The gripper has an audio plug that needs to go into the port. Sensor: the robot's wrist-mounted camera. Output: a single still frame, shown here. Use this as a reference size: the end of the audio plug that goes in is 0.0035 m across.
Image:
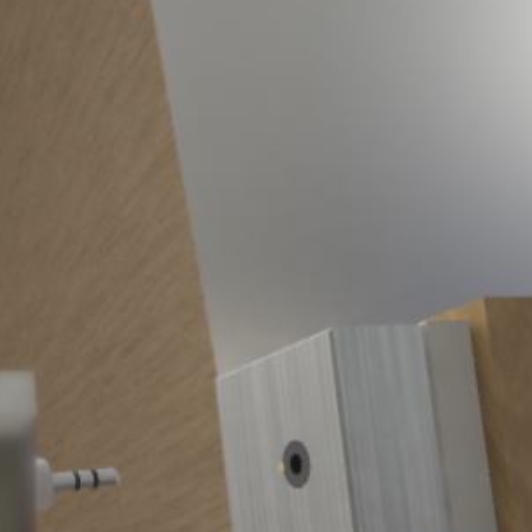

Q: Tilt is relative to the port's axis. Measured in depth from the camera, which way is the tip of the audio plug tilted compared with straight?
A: Away from the camera
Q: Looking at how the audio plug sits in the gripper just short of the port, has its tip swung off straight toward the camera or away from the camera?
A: Its tip has swung 3° away from the camera.
